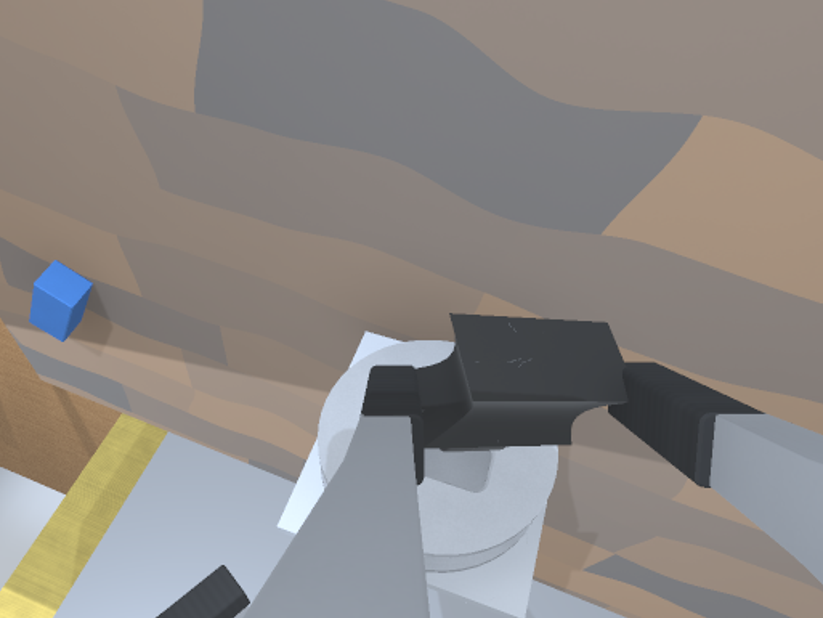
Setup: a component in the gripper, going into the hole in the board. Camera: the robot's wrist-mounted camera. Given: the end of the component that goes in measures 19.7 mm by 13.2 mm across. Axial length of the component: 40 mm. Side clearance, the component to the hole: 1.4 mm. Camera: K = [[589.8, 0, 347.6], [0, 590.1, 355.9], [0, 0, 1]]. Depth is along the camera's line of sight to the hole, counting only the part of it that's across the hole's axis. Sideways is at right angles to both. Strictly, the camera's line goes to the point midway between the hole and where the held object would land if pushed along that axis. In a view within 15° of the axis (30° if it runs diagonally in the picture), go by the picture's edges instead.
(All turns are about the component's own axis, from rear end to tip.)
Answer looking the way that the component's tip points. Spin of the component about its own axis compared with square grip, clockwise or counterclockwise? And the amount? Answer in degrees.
Counterclockwise, 10°
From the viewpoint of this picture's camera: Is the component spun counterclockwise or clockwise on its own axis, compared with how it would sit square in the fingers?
Counterclockwise
